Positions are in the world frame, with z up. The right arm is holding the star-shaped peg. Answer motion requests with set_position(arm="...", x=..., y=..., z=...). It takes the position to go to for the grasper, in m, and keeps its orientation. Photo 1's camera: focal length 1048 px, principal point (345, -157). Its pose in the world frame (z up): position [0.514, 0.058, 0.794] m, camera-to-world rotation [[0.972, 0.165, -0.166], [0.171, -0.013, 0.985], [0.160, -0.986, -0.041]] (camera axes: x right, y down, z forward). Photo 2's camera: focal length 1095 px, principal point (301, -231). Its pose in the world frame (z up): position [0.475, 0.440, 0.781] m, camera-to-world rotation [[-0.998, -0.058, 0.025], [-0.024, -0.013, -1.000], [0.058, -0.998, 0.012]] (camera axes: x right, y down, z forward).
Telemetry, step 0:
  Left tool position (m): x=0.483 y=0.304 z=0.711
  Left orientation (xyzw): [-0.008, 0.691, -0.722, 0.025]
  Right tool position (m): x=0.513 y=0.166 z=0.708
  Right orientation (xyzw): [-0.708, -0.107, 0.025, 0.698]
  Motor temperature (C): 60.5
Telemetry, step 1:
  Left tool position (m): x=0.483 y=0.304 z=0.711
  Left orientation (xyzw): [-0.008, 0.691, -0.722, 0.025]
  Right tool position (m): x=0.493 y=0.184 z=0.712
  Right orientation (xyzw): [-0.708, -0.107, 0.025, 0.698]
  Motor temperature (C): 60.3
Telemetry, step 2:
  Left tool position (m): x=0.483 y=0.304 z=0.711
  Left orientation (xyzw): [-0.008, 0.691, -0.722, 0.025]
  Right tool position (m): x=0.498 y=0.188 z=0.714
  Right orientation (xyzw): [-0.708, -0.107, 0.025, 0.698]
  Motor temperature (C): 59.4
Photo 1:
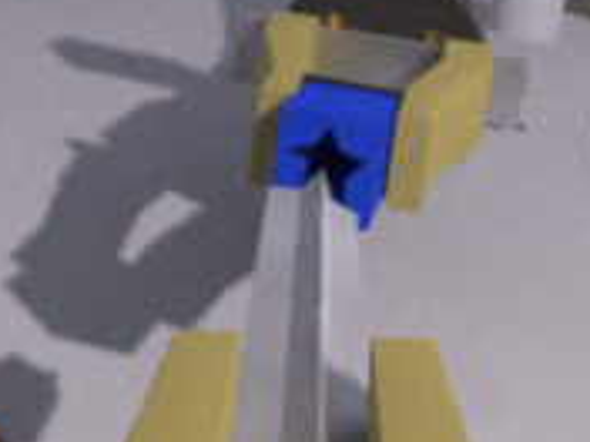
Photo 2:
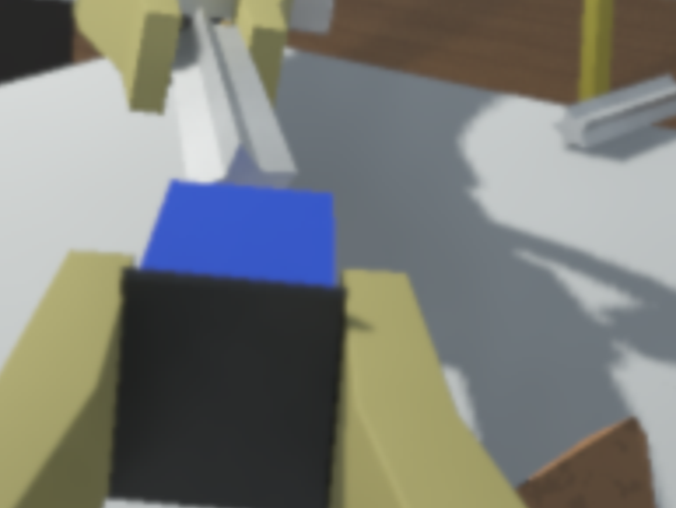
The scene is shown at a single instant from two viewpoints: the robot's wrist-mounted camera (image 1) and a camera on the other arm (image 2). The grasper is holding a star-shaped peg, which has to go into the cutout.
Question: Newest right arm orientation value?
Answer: [-0.708, -0.107, 0.025, 0.698]
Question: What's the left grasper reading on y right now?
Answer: 0.304
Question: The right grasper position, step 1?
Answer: x=0.493 y=0.184 z=0.712
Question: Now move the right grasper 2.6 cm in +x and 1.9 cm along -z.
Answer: set_position(arm="right", x=0.524, y=0.188, z=0.695)
